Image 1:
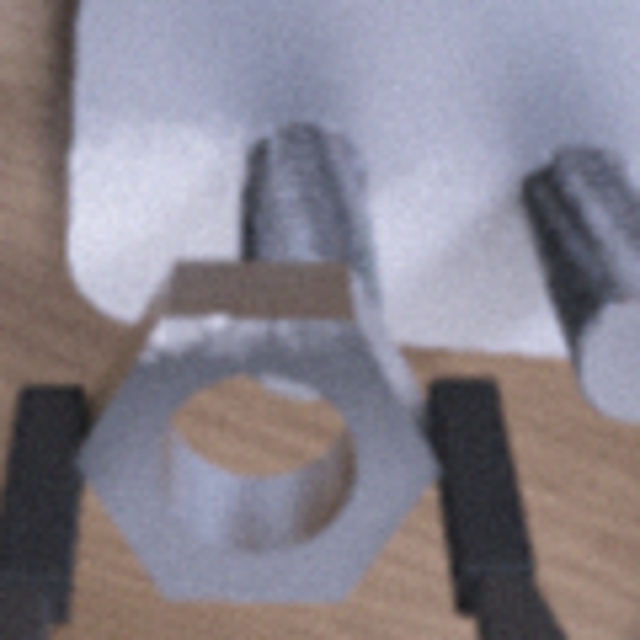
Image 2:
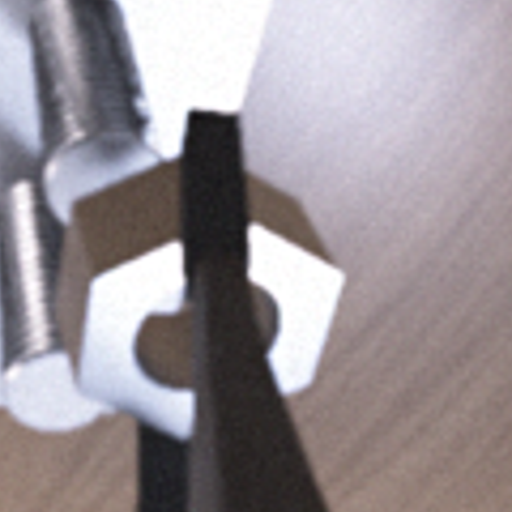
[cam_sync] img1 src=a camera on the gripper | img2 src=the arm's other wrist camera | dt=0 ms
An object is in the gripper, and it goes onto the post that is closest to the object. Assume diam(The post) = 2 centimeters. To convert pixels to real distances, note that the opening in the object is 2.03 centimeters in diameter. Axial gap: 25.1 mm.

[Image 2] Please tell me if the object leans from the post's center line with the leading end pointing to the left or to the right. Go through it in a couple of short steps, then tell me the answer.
Leading end at (176, 254)
10 mm back along its center line: (194, 300)
If it were straight, that would be at (187, 301)
The difference has a component of 7.2 px to the right
At about 7.63 px/mm, that's 7.2 / 7.63 = 0.9 mm
Its rear end leans asin(0.9 / 10) = 5° that way, so its leading end points to the left
So: Left

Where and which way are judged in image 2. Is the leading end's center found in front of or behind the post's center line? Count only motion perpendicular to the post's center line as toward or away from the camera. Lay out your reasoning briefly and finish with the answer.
Image 2: leading end at (176, 254), post at (107, 187)
Image 1: leading end at (258, 396), post at (310, 337)
Let g be the gap along the axis, d the offset away from image 2's camera, and s the offset to the right in image 2
s ≈ 7.7 mm
In image 2 it looks 10.8 mm out along the axis: 0.57 g + 0.82 d - 0.03 s = 10.8
In image 1 it looks -5.9 mm across the axis (right is positive): 0.97 d - 0.25 s = -5.9
Solving: g = 25.2 mm, d = -4.1 mm
So: In front
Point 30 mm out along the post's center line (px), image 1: (315, 467)
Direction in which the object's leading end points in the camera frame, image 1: [0.02, -0.34, 0.94]
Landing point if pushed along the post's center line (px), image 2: (151, 155)
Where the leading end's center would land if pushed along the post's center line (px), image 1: (260, 293)

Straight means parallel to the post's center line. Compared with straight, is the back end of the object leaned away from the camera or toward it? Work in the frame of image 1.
Toward the camera

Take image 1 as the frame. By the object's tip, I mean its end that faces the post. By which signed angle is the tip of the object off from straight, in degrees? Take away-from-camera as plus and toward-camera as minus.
+6°
